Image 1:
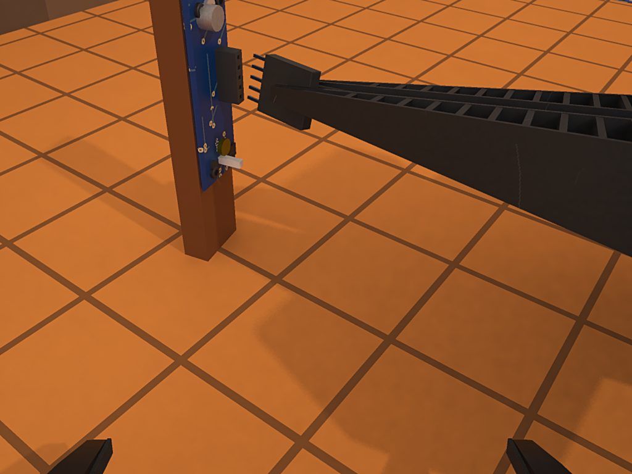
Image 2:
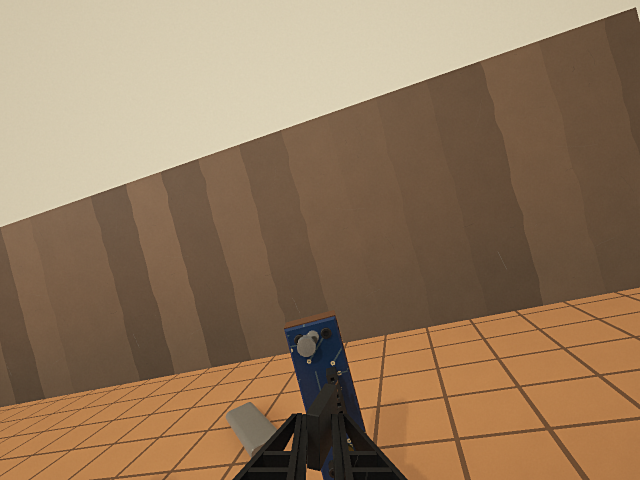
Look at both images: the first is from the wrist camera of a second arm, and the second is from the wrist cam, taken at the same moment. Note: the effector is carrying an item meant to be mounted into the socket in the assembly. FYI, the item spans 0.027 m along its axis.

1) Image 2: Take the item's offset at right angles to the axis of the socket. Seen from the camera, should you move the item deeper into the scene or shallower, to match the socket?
Deeper
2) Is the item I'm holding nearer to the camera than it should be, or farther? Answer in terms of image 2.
It's nearer than it should be.
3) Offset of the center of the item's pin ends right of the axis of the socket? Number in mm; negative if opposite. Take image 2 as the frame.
-0.2
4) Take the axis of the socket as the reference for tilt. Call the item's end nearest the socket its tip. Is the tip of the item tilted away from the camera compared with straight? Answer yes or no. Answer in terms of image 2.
no
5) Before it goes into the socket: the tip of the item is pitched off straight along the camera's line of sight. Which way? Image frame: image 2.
Toward the lens
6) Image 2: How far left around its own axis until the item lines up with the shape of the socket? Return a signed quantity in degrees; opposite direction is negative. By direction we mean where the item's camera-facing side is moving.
+15
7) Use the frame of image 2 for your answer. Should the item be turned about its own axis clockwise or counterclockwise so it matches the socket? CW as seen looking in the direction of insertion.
Counterclockwise
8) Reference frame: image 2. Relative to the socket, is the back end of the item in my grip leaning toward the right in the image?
No
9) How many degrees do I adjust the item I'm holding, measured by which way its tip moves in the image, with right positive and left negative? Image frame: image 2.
-19°
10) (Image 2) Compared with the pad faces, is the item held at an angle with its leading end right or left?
Right
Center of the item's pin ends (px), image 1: (251,76)
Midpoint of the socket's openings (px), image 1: (239,77)
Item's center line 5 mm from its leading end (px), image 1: (261,80)
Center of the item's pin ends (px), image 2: (336,398)
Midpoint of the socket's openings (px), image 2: (336,396)
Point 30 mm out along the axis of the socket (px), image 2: (341,439)
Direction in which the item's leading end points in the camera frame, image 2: [0.32, -0.08, 0.94]
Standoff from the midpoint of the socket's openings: 4.5 mm
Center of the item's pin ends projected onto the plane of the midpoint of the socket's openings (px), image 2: (336,393)
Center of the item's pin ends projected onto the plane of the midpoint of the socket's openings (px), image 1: (239,74)
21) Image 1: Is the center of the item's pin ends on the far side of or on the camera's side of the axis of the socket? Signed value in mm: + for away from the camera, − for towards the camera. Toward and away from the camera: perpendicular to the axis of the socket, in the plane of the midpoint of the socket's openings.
-0.6
